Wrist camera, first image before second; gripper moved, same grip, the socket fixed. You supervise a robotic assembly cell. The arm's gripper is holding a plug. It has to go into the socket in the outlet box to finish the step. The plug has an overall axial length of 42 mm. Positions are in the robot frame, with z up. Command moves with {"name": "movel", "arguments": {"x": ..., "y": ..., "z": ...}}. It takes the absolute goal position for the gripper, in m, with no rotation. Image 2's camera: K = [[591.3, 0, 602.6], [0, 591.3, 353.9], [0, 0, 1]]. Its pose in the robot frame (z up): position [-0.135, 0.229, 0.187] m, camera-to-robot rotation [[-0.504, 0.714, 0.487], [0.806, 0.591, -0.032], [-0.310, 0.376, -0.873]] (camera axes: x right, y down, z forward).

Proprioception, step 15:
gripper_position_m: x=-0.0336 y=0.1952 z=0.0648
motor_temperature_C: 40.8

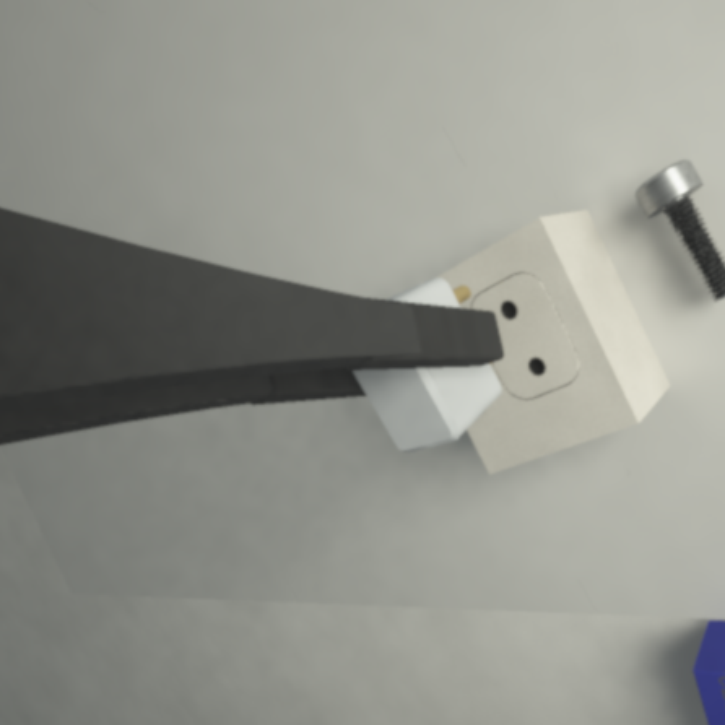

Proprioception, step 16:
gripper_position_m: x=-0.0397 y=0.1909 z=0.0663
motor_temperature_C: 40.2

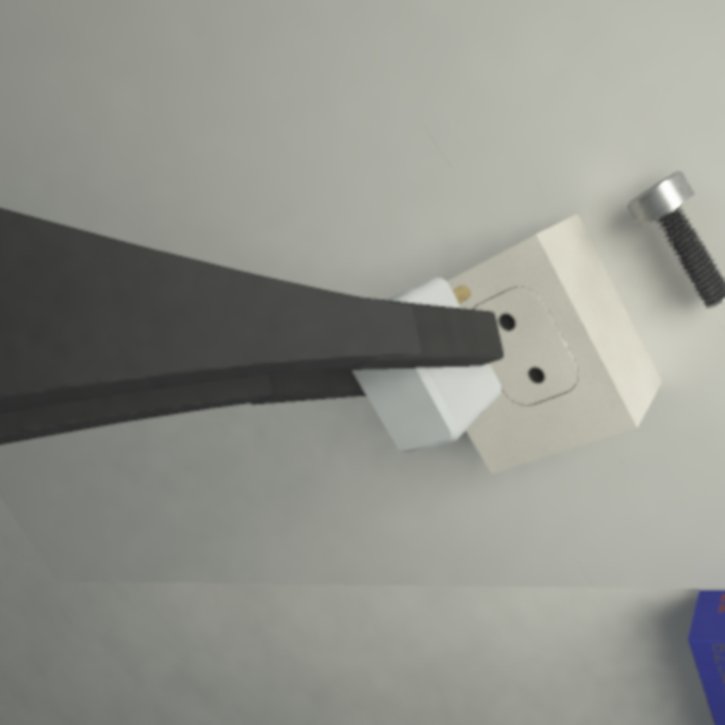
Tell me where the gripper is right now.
x=-0.0397 y=0.1909 z=0.0663
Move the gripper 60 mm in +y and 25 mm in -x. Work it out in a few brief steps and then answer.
Now at x=-0.0397 y=0.1909 z=0.0663
Move by x=-0.0250 y=0.0600 z=0.0000
x: -0.0397 - 0.0250 = -0.0647
y: 0.1909 + 0.0600 = 0.2509
z: 0.0663 + 0.0000 = 0.0663
Answer: {"name": "movel", "arguments": {"x": -0.0647, "y": 0.2509, "z": 0.0663}}
